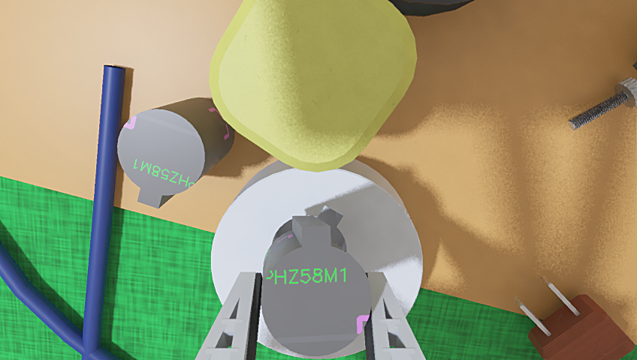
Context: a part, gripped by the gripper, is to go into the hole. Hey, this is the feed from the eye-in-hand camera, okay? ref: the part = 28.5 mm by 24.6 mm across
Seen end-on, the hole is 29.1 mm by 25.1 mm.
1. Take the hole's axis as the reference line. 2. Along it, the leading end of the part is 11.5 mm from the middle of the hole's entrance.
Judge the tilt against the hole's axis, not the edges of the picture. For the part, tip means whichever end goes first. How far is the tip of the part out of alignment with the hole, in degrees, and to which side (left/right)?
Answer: 6 degrees, left
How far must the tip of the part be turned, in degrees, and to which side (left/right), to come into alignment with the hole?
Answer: 6 degrees, right
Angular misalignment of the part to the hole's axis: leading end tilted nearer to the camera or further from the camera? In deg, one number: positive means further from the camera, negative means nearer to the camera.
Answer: +18
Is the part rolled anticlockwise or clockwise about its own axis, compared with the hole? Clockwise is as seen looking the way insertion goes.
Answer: anticlockwise
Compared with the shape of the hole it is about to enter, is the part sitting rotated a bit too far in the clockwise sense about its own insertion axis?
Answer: No
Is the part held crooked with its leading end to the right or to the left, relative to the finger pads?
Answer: left
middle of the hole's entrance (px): (308,250)
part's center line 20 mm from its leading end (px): (309,282)
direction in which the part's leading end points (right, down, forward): [-0.12, 0.02, 0.99]
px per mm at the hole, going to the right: 3.0
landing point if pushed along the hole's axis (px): (305,252)
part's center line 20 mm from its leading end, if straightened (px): (297,303)
